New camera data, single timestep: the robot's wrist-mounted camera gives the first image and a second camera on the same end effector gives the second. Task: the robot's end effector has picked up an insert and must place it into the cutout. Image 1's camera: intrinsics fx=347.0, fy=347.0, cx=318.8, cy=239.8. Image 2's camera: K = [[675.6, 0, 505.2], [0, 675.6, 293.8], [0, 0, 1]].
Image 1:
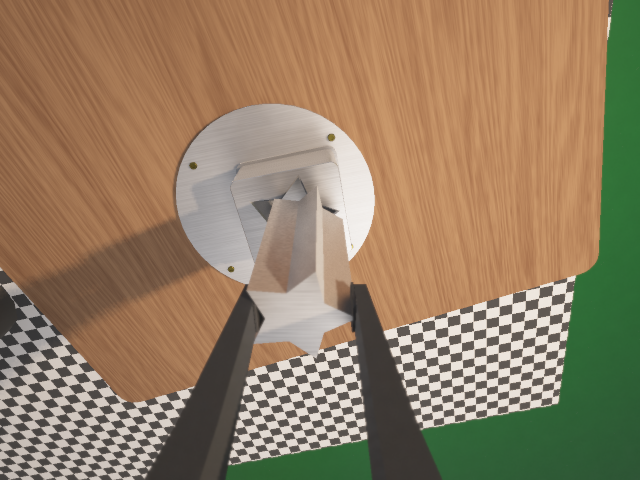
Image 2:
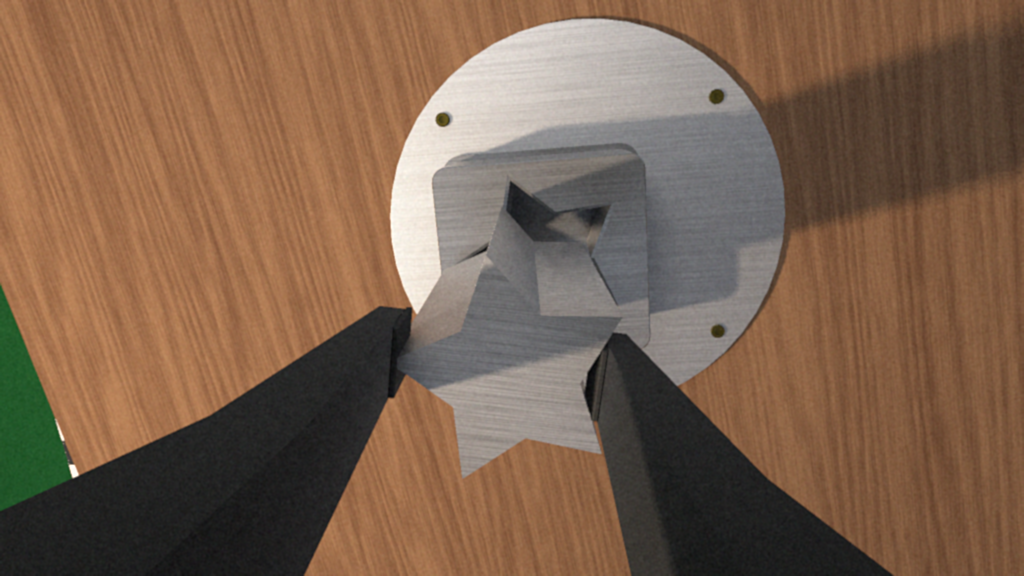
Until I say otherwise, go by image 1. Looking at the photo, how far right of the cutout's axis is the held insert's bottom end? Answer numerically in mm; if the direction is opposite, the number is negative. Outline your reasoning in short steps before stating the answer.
Tip at (305, 219), cutout at (294, 219)
Gap along the axis ≈ 9.1 mm
Pushed straight in, it lands at (305, 213)
Its miss has a component of 11.5 px right
Scale that way ≈ 1.62 px/mm
Offset = 11.5 / 1.62 = 7.1 mm
Answer: +7.1
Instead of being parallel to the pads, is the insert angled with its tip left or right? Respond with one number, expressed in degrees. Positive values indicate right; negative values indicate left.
0
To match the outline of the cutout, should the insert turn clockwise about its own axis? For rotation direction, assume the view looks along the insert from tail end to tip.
No
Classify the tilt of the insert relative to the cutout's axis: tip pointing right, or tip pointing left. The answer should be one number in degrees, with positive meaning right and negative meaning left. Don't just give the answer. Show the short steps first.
Tip at (305, 219)
50 mm back along its center line: (302, 264)
If it were straight, that would be at (306, 262)
The difference has a component of 4.8 px left
At about 2.15 px/mm, that's 4.8 / 2.15 = 2.2 mm
Its tail end leans asin(2.2 / 50) = 3° that way, so its tip points right
Answer: +3
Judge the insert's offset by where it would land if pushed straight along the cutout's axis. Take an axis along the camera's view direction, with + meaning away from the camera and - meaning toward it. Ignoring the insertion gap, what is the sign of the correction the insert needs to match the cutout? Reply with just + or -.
+
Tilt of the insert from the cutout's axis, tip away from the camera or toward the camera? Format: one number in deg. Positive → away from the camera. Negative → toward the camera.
-2
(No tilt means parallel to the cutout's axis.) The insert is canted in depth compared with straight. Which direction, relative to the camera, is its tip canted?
Toward the camera
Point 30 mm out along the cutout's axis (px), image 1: (293, 241)
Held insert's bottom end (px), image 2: (516, 277)
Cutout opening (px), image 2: (542, 261)
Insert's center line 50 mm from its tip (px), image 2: (514, 321)
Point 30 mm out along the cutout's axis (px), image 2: (540, 283)
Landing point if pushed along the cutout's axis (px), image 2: (518, 271)
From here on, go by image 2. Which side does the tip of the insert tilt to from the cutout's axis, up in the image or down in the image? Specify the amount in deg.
Down, 1°
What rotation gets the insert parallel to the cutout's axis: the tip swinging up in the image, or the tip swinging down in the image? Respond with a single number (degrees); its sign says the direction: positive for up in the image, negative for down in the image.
+1
